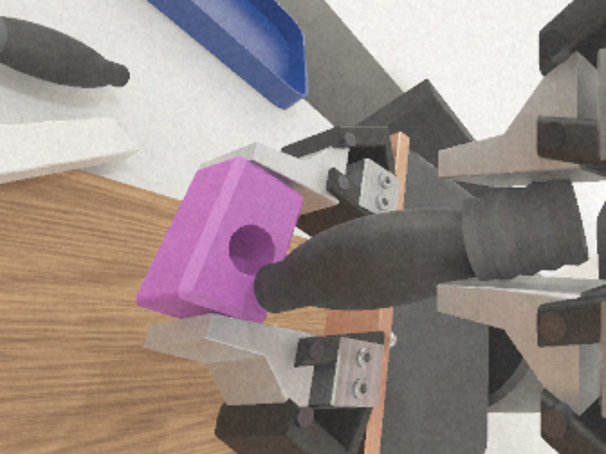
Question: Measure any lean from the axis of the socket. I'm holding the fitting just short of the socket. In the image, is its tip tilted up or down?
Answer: Down
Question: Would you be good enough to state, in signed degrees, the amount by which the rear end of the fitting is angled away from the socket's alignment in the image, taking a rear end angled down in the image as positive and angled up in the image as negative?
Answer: -2°
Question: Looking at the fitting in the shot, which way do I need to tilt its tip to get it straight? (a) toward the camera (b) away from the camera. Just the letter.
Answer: b
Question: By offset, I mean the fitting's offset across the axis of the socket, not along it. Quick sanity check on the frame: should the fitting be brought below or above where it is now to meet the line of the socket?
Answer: Above
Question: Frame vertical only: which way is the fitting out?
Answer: Toward the bottom
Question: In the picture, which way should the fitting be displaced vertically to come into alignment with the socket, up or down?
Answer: Up
